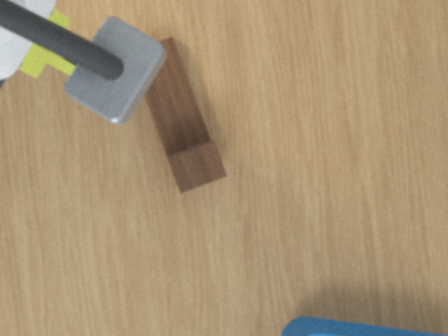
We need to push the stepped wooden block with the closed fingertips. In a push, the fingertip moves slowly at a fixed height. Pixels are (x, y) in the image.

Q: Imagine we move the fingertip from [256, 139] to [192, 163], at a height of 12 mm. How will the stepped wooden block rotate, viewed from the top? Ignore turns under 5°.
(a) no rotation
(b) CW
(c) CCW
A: b
